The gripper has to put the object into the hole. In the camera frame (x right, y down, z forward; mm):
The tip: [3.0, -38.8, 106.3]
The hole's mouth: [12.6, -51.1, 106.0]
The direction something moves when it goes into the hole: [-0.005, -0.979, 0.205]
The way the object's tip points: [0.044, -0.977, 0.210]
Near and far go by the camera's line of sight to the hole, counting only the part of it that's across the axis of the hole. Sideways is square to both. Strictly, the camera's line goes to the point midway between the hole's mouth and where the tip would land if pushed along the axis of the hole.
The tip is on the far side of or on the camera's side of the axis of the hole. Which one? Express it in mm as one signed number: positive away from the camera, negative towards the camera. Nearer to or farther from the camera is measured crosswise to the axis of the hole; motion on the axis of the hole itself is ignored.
2.0
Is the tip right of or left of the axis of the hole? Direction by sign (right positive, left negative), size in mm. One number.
-9.8
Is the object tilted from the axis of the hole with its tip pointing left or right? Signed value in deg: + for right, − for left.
2.8
